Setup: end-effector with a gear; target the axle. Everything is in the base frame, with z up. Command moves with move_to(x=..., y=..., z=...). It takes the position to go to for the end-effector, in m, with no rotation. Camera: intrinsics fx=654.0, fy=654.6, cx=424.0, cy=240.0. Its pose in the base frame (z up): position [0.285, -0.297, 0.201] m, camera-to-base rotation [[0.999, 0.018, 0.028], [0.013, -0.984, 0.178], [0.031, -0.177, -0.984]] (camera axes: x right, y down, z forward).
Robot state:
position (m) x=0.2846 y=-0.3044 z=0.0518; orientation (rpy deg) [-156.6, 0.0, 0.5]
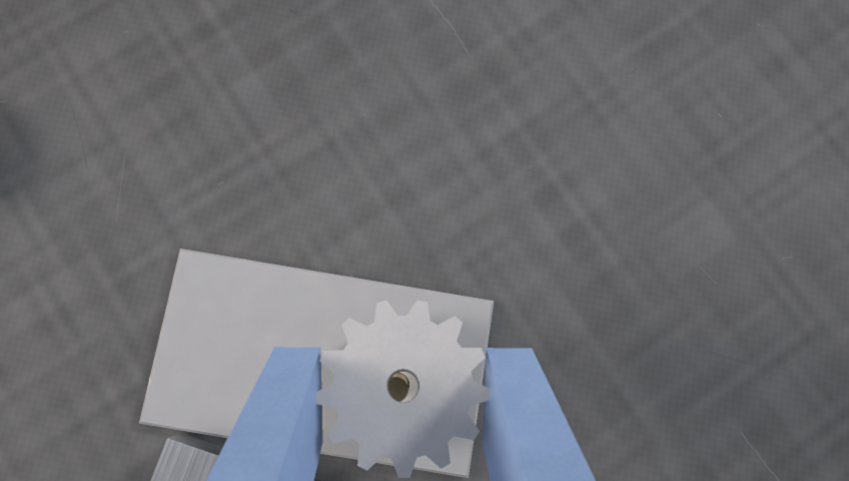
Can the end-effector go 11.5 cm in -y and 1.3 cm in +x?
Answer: move_to(x=0.2976, y=-0.4194, z=0.0518)
